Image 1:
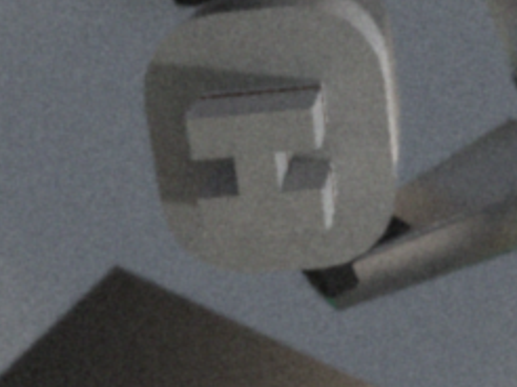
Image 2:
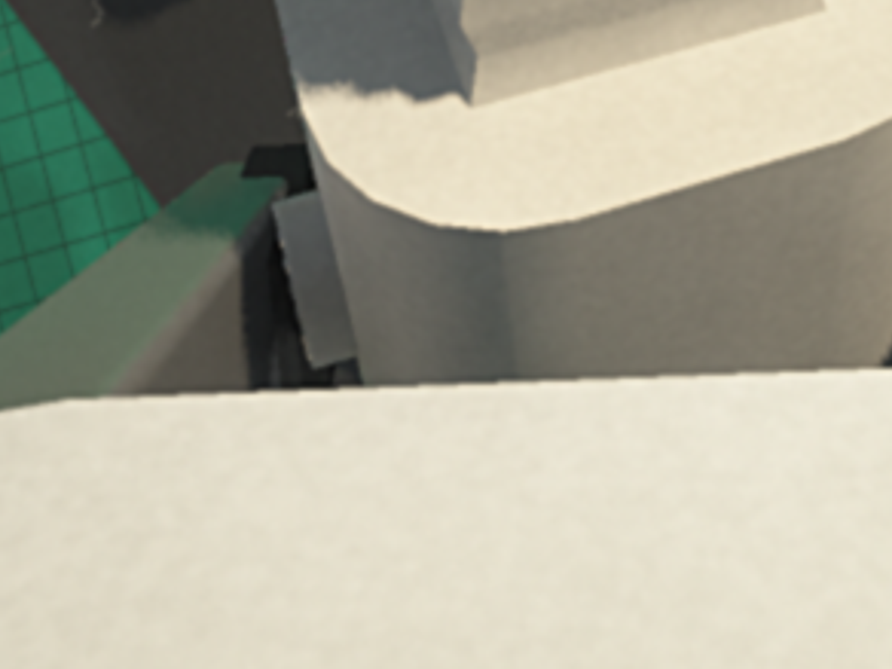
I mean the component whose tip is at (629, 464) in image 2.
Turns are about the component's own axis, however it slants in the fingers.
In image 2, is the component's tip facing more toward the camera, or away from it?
away
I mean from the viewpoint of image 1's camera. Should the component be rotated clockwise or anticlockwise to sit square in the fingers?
anticlockwise
